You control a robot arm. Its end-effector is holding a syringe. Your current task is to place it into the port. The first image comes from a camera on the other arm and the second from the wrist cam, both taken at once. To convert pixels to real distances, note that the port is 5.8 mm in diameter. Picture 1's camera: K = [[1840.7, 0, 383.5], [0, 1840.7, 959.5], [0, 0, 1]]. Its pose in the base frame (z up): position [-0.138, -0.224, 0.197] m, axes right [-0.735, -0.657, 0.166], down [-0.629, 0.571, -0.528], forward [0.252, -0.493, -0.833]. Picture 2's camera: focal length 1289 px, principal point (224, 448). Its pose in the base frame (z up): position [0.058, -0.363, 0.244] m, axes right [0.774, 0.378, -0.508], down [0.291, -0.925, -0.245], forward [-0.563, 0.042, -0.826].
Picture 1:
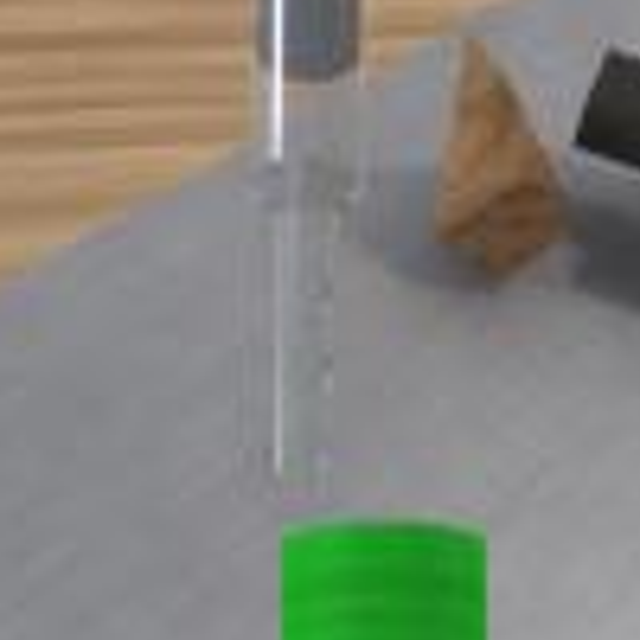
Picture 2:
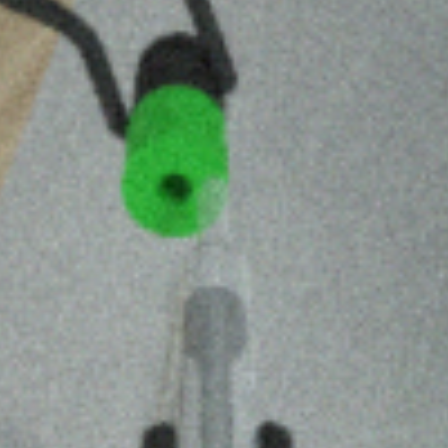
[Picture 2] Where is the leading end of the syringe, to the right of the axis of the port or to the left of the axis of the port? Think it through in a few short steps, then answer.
Leading end at (213, 188), port at (174, 189)
Gap along the axis ≈ 6.3 mm
Pushed straight in, it lands at (213, 171)
Its miss has a component of 38.2 px right
Scale that way ≈ 6.23 px/mm
Offset = 38.2 / 6.23 = 6.1 mm
Answer: right
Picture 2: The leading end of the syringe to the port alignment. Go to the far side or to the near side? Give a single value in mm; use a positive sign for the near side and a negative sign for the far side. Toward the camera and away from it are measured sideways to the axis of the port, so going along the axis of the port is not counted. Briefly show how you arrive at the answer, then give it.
Picture 2: leading end at (213, 188), port at (174, 189)
Picture 1: leading end at (300, 471), port at (384, 547)
Let g be the gap along the axis, d the offset away from picture 2's camera, and s the offset to the right in picture 2
s ≈ 6.1 mm
In picture 2 it looks -0.5 mm out along the axis: 0.42 g + 0.91 d - 0.03 s = -0.5
In picture 1 it looks 6.2 mm out along the axis: 0.97 g - 0.2 d - 0.11 s = 6.2
Solving: g = 6.4 mm, d = -3.3 mm
Answer: -3.3
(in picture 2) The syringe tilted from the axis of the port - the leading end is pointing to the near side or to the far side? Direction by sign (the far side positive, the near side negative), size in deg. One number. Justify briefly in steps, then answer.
If it were straight, the syringe would be seen about 25° from end-on
It's seen about 27° from end-on
Its rear end leans 27 - 25 = 2° to the far side, so its leading end points to the near side
Answer: -2
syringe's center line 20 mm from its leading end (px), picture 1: (305, 237)
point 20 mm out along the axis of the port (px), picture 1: (384, 309)
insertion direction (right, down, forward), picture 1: [0.00, 1.00, -0.01]
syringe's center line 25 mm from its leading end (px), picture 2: (214, 271)
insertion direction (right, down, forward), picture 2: [-0.01, -0.59, 0.81]
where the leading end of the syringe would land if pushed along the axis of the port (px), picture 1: (300, 546)
